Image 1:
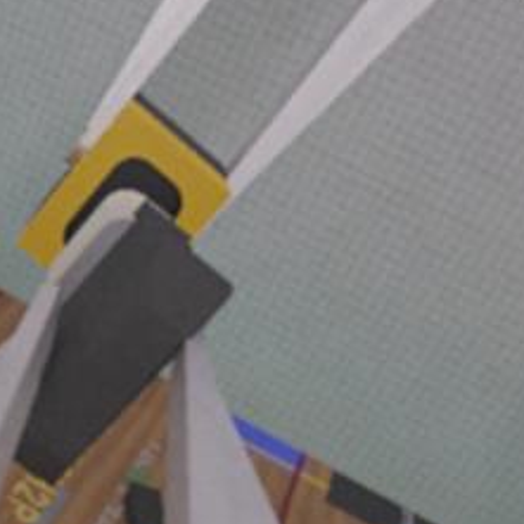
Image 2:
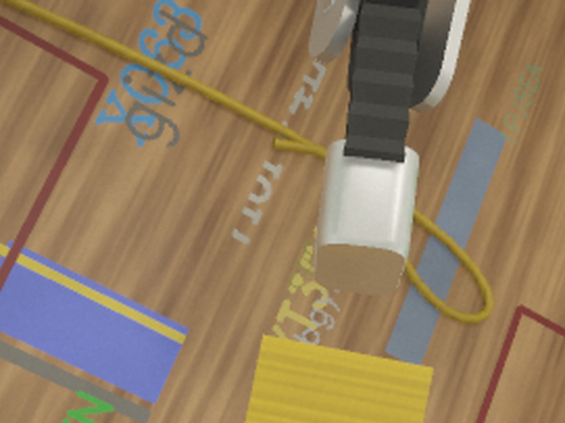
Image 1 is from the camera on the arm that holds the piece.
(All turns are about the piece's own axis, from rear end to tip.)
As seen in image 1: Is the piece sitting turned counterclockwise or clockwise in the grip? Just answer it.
clockwise

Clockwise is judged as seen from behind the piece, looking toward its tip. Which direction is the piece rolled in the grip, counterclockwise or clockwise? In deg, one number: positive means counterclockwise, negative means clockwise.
-29

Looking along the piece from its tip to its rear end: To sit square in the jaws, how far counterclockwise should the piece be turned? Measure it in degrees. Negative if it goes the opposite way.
-29

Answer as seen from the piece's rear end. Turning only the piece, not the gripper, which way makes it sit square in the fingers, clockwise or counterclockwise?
counterclockwise
